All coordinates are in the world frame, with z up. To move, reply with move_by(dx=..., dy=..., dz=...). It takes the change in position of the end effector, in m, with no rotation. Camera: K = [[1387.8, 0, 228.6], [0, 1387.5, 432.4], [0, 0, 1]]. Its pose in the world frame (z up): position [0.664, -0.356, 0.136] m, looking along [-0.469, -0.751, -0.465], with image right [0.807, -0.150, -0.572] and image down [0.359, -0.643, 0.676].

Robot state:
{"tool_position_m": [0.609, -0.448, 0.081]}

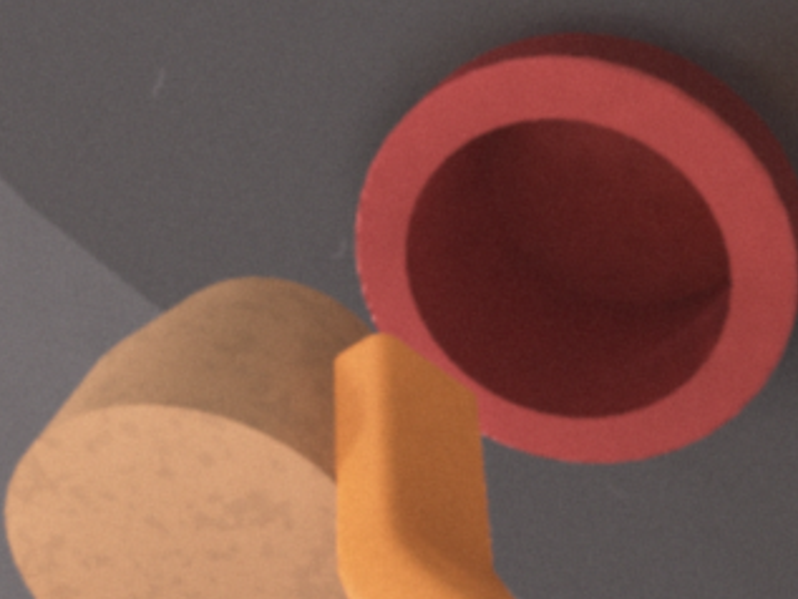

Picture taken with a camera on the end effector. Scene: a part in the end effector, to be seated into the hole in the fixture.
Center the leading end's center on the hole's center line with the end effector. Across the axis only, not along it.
move_by(dx=0.020, dy=0.007, dz=-0.006)
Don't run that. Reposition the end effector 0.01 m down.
move_by(dx=0.000, dy=0.000, dz=-0.010)
